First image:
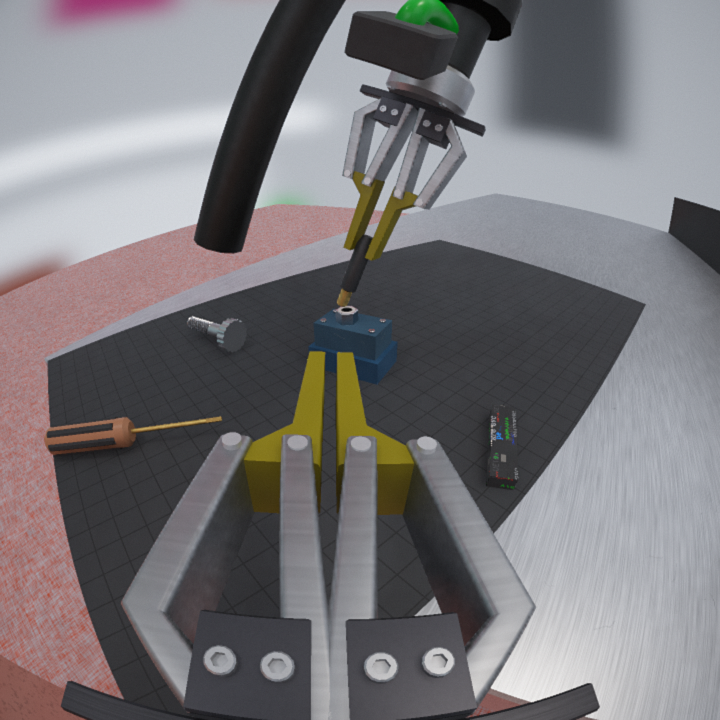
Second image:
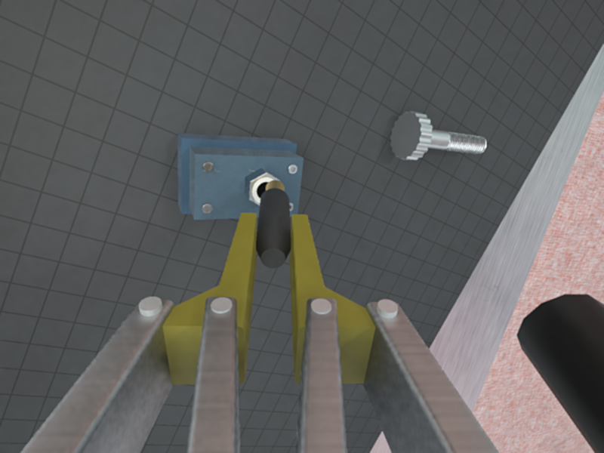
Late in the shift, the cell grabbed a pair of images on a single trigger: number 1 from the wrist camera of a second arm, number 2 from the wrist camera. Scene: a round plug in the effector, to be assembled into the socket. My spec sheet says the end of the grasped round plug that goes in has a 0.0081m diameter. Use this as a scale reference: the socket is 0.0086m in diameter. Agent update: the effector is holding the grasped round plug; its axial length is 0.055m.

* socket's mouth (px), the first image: [346, 309]
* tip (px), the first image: [341, 305]
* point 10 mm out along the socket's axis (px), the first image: [346, 297]
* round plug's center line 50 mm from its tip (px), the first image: [365, 242]
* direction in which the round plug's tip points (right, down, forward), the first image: [-0.35, 0.81, 0.47]
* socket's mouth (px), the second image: [265, 190]
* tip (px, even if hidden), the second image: [275, 187]
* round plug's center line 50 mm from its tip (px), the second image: [273, 249]
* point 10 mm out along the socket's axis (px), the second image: [272, 197]
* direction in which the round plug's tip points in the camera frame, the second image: [-0.05, -0.49, 0.87]
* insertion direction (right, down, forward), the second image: [-0.38, -0.34, 0.86]
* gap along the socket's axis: 4 mm
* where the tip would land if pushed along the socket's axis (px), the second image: [272, 184]
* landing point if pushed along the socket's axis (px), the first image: [341, 310]
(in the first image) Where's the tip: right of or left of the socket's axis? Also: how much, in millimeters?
left, 4 mm
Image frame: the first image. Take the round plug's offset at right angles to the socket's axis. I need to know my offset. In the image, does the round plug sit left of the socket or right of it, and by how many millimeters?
Left of it, 4 mm
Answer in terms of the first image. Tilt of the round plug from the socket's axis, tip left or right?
left
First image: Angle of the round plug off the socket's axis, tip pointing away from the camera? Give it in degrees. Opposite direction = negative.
0
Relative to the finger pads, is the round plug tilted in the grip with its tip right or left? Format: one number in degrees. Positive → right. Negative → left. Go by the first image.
0
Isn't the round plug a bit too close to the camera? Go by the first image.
Yes
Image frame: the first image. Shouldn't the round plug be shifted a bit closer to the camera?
No
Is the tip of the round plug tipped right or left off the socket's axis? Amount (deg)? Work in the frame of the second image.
right, 19 deg
